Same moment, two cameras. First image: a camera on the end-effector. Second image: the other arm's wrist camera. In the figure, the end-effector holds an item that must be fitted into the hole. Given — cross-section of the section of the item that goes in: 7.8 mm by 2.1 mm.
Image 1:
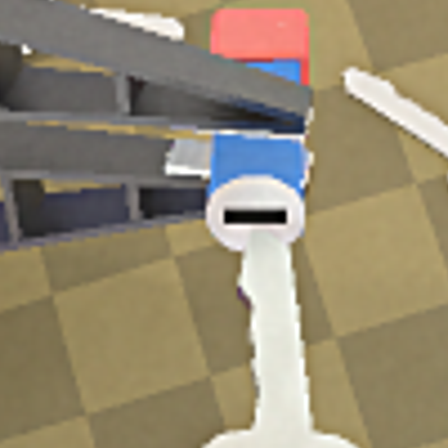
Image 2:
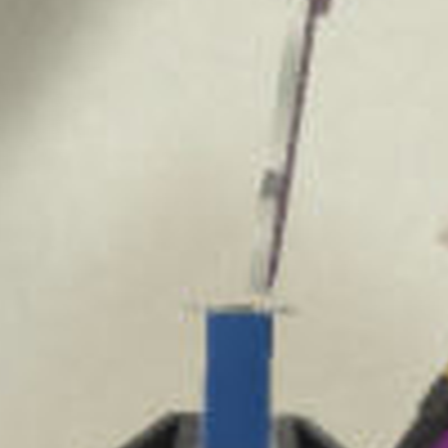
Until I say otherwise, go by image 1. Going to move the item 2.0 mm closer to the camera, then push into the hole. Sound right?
Not yet. Tilt the item's back end 6 degrees left and 8 degrees closer to the camera, pivoting on its tip. Roll it 11 degrees counterclockwise, as seen from its back end. Then make that move, and push it straight in.
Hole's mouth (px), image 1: (255, 215)
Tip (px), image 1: (258, 235)
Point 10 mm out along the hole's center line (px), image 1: (254, 263)
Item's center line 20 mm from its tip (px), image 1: (270, 350)
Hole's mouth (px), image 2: (239, 308)
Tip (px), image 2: (258, 292)
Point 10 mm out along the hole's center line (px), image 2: (242, 218)
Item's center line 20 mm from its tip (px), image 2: (286, 116)
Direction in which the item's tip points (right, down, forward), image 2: [-0.16, 0.99, 0.01]
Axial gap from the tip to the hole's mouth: 1.9 mm
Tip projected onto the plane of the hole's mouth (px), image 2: (258, 309)
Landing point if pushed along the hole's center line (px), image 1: (258, 226)

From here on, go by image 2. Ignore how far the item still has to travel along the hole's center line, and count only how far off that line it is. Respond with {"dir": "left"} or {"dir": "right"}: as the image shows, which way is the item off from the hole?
{"dir": "right"}

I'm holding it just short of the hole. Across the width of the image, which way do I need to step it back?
To the left.
